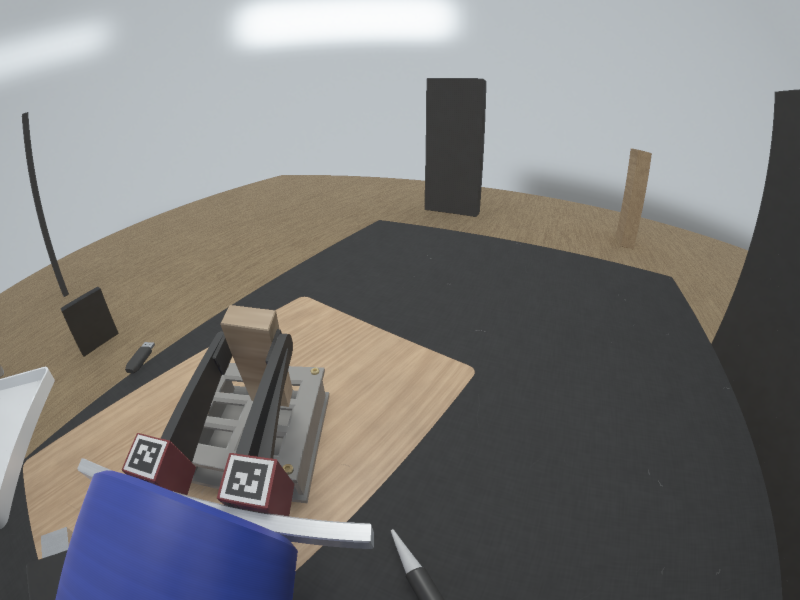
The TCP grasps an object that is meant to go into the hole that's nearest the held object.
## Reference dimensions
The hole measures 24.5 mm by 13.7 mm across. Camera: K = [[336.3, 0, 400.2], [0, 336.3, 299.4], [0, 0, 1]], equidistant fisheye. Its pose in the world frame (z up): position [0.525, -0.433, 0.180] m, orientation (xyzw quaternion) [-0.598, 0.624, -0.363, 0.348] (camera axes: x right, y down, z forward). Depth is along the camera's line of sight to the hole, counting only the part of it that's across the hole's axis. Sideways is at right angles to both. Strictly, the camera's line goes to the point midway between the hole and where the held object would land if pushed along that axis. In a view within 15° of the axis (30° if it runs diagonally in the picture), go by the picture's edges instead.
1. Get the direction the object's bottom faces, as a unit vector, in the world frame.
[0.24, 0.12, -0.96]
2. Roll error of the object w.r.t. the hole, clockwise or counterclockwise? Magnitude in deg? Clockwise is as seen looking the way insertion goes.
0.0°
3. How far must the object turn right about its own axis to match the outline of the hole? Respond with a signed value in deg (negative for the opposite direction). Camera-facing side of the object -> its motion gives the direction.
0.0
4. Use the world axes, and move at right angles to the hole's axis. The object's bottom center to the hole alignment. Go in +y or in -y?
+y
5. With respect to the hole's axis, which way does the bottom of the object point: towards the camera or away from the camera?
Away
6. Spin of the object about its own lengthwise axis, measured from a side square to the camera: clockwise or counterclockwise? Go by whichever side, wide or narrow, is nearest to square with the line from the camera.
Clockwise
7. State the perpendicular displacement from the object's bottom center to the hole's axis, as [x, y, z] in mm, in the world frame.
[-0.3, 5.2, 0.0]
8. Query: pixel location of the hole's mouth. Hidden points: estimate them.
(270,413)
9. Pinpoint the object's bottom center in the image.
(272,395)
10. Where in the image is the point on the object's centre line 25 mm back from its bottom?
(264,371)
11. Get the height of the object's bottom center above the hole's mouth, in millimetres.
15.5
